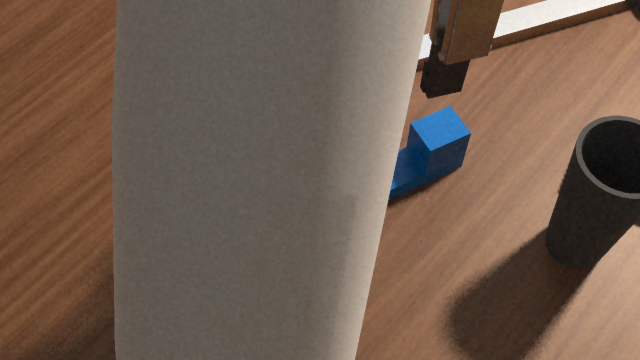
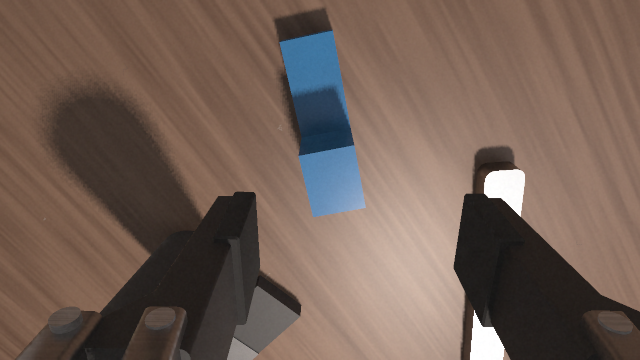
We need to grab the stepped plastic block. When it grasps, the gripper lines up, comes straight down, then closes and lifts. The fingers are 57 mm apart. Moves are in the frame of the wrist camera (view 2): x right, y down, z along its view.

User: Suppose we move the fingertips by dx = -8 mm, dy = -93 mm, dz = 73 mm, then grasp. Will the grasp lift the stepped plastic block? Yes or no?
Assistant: No
